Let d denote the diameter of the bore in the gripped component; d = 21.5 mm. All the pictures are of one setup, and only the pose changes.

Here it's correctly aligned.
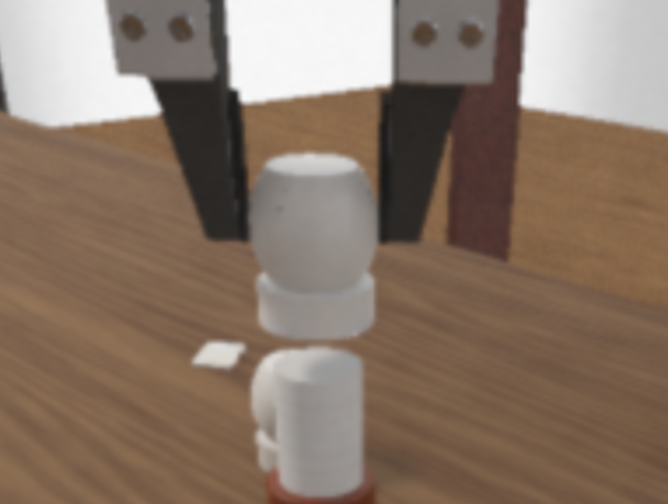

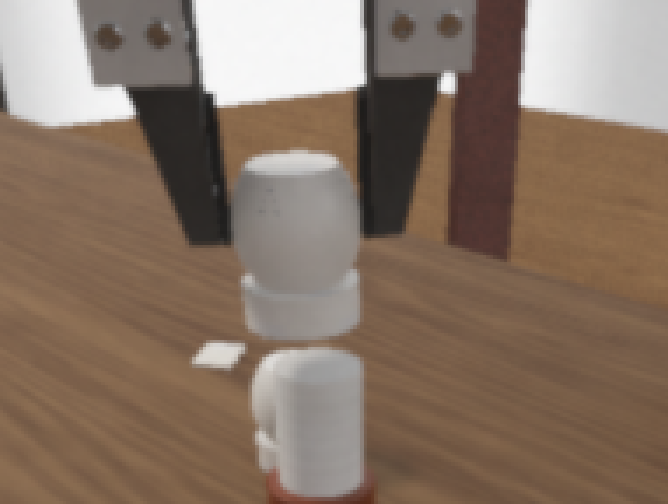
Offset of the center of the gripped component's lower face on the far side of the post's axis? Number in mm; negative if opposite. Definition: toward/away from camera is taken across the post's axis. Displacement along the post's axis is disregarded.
-0.5
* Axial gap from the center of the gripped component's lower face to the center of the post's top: 10.8 mm

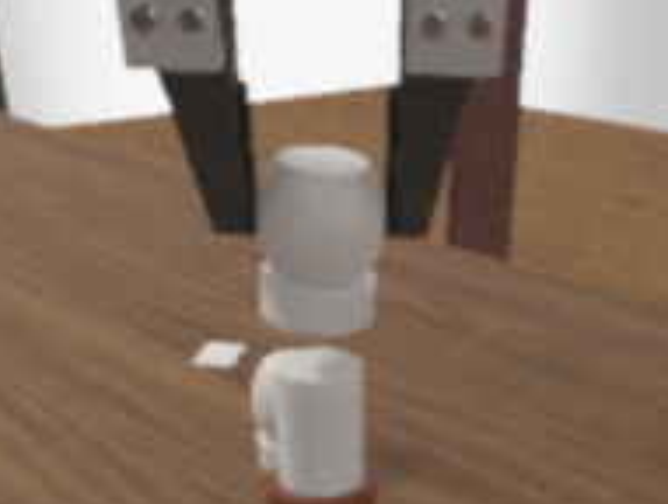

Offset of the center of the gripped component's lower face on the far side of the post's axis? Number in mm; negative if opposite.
+2.0
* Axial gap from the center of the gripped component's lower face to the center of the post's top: 11.5 mm

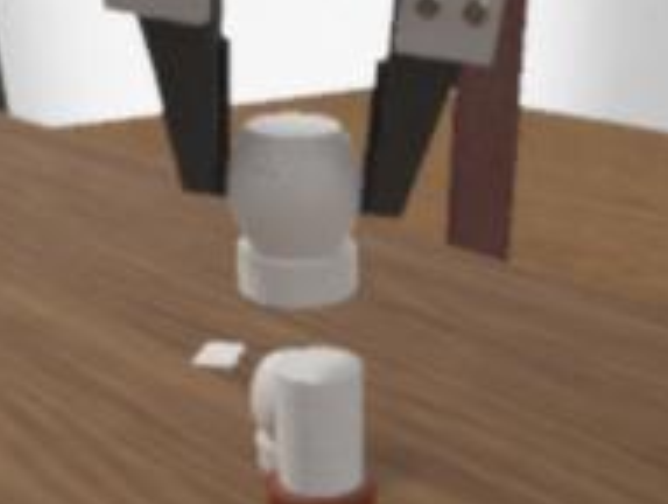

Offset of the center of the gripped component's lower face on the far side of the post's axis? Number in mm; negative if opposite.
-0.1
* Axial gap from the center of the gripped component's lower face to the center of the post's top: 18.1 mm

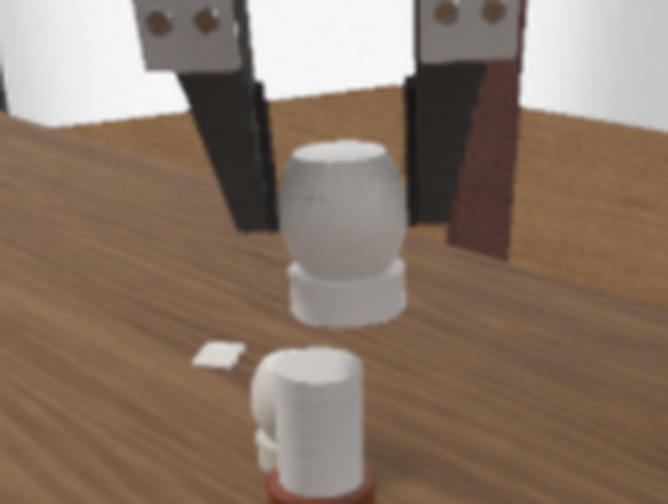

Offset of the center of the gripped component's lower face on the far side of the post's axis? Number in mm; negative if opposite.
+2.3
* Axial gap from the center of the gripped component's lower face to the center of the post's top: 12.4 mm
